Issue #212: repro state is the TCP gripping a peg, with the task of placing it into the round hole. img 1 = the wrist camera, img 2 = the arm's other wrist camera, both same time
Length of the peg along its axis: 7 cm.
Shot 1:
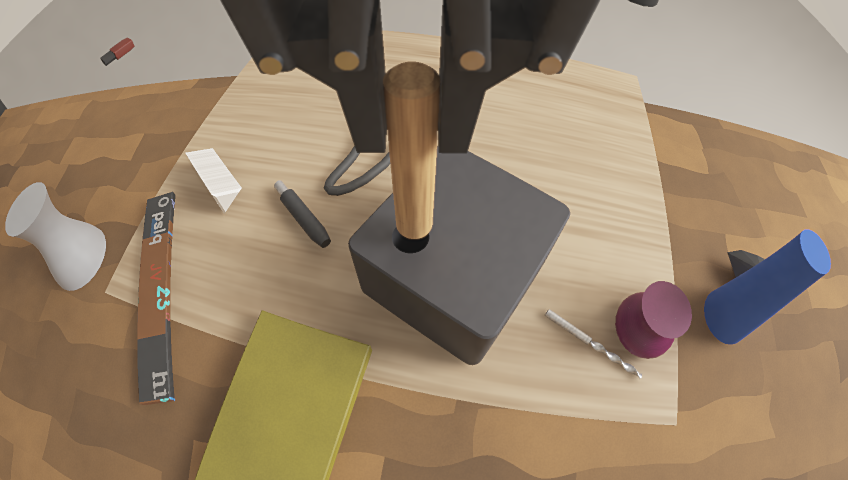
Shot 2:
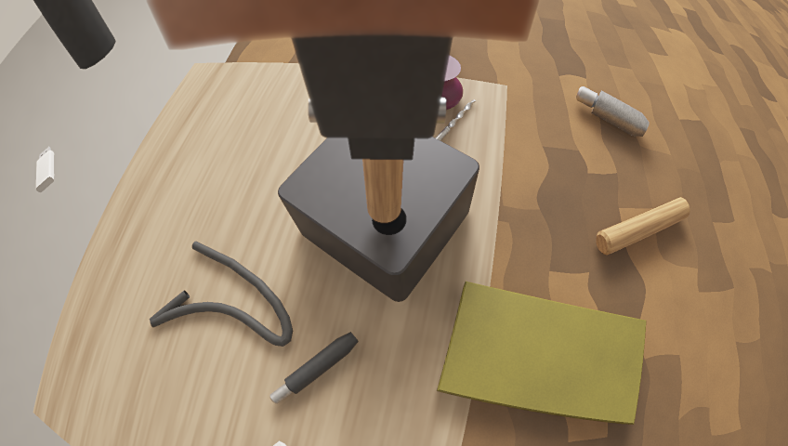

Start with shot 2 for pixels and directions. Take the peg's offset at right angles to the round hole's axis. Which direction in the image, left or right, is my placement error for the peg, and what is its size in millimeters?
Left, 1.5 mm
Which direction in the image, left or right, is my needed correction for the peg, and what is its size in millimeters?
Right, 1.5 mm
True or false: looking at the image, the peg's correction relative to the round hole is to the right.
True
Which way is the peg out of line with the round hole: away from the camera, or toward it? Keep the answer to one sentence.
It is out of line away from the camera.
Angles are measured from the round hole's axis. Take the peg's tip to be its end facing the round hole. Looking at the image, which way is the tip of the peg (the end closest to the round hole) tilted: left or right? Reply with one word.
left
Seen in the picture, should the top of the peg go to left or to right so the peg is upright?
left
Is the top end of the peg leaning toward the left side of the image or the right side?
Right side
